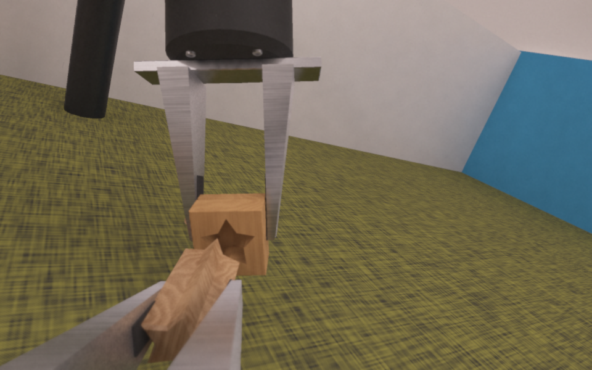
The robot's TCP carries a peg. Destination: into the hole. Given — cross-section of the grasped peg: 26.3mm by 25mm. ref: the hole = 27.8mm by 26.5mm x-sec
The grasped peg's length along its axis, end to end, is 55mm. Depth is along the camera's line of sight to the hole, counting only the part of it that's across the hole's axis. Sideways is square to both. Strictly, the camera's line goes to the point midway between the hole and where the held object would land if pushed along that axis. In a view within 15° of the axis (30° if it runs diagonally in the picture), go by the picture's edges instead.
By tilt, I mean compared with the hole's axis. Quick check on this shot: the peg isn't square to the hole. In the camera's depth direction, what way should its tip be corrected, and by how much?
Toward the camera, 2°
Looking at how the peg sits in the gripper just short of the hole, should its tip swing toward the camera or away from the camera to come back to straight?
Its tip should swing 2° toward the camera.
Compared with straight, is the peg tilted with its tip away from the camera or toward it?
It's tilted with its tip away from the camera.
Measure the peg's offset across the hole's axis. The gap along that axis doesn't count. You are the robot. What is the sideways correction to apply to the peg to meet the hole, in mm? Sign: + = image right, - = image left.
+4.7 mm
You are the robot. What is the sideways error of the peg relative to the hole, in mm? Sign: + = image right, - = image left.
-4.7 mm
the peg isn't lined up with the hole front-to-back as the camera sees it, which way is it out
back, away from the camera
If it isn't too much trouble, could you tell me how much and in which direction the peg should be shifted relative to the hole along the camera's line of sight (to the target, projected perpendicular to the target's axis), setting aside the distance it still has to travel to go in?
5.0 mm toward the camera
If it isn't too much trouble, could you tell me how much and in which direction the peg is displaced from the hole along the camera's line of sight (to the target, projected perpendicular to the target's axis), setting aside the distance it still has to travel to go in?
5.0 mm away from the camera
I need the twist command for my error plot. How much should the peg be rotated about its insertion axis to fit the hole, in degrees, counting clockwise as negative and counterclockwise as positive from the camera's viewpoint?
18°
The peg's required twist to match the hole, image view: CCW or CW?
CCW
